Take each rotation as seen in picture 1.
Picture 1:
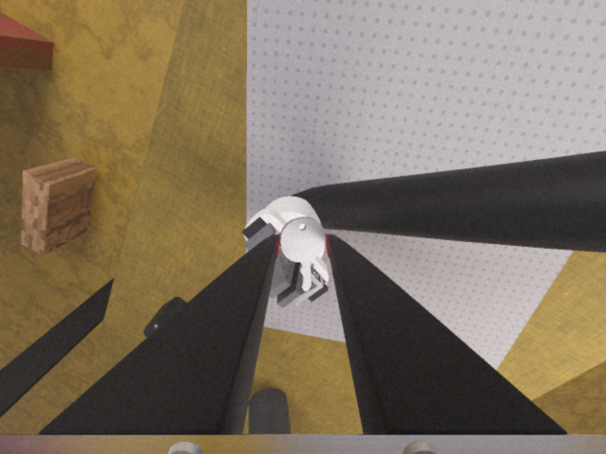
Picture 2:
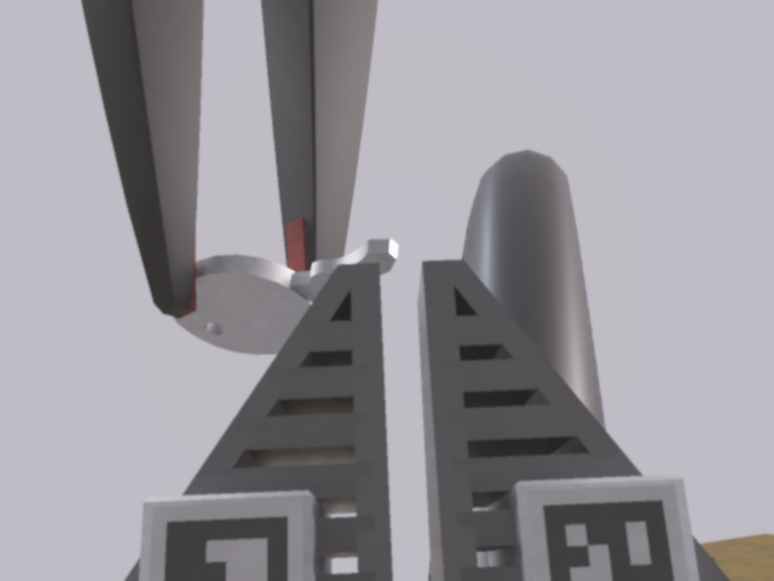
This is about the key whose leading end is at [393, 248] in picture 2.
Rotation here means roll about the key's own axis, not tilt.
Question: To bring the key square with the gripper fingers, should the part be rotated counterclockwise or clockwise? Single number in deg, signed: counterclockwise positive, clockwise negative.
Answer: -15.6
